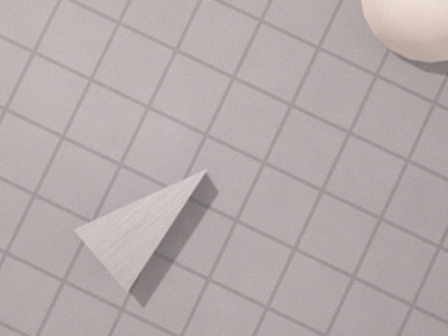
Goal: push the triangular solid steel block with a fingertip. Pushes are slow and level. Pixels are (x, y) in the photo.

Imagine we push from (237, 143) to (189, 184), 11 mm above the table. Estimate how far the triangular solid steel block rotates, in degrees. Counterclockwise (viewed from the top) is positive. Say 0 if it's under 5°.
0
